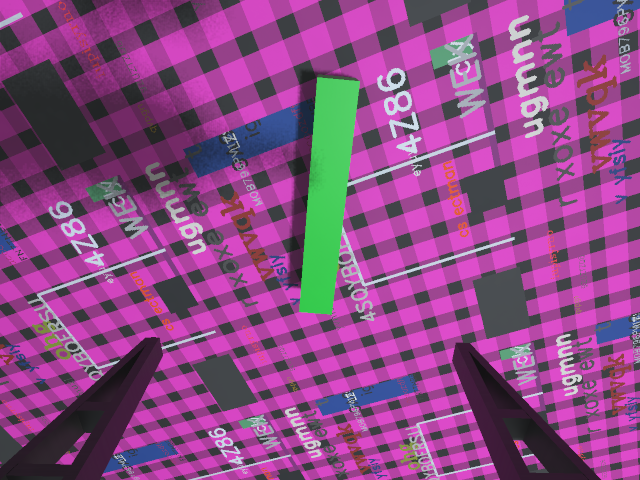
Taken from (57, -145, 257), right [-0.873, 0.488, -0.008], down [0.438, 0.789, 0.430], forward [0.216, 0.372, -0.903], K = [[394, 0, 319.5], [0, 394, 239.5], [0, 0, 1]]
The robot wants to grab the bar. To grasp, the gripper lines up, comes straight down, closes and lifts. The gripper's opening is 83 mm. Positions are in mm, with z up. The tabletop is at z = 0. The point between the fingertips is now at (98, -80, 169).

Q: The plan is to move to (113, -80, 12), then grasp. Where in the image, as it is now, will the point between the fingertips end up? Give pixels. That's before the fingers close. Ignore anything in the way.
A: (296, 194)

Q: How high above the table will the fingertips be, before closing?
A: 12 mm

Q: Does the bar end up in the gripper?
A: Yes
